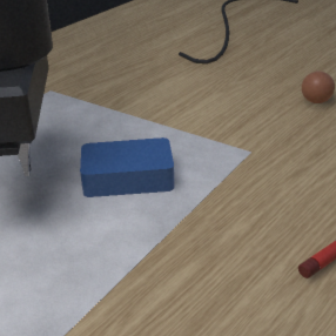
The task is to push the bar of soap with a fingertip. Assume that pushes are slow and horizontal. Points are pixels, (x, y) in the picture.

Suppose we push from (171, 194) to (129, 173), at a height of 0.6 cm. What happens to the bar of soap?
It slides, and turns counterclockwise by about 15° (seen from above).
